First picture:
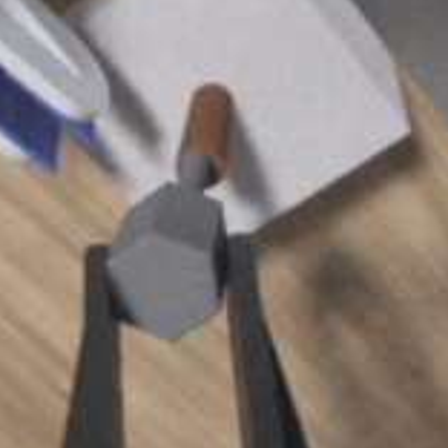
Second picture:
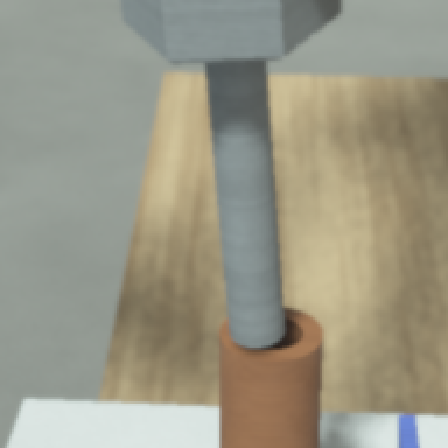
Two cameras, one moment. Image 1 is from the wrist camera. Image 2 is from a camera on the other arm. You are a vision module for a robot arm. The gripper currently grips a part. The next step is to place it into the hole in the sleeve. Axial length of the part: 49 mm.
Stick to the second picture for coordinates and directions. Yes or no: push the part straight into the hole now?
No. Swing the part's rear end 4.5° right and 5.1° farther from the camera, pivoting on its tip. Move the part 1.3 mm right and 1.9 mm farther from the camera. Then push it straight in.
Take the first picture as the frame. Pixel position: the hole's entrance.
x=199, y=168
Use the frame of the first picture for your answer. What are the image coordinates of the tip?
x=197, y=161
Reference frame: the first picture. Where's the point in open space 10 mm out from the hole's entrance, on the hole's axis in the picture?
x=194, y=195
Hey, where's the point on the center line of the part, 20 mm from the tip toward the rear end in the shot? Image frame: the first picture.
x=185, y=205
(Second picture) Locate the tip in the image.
x=257, y=330
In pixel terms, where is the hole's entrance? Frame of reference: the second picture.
x=271, y=332
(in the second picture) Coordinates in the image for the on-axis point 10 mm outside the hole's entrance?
x=273, y=234
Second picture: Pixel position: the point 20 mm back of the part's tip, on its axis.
x=241, y=131
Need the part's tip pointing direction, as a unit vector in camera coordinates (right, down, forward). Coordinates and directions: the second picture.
[0.06, 0.87, 0.48]
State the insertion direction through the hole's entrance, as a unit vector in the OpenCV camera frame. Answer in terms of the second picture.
[-0.02, 0.92, 0.40]
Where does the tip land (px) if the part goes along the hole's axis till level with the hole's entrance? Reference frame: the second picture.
x=257, y=344
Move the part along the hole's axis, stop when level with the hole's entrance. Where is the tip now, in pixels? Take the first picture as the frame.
x=197, y=157
